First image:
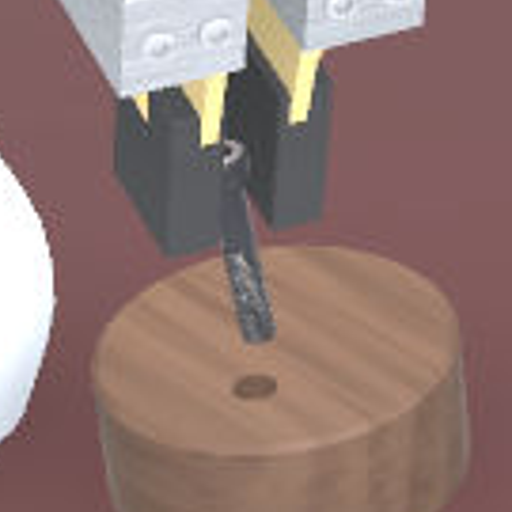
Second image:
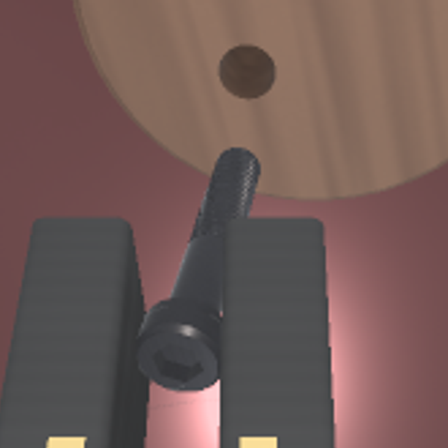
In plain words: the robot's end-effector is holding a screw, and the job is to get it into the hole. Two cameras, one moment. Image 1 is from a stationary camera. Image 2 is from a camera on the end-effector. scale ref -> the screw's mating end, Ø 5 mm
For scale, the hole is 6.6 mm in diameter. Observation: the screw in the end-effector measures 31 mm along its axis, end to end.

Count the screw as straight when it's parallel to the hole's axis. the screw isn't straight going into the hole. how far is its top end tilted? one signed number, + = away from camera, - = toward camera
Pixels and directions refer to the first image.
-2°

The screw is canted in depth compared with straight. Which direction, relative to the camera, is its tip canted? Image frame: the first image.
Away from the camera

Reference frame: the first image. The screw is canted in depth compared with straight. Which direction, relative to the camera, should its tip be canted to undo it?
Toward the camera

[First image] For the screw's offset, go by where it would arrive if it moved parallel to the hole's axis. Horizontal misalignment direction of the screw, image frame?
right

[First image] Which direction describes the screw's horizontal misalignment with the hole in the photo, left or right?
Right

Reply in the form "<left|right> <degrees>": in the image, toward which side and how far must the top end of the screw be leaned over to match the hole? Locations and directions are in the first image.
right 5

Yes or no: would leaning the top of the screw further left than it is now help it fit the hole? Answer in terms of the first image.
no

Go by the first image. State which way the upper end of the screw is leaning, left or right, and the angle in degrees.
Left, 5 degrees

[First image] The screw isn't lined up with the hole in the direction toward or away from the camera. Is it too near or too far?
Too near

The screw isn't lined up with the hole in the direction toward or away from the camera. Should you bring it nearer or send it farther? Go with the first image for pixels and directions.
Farther
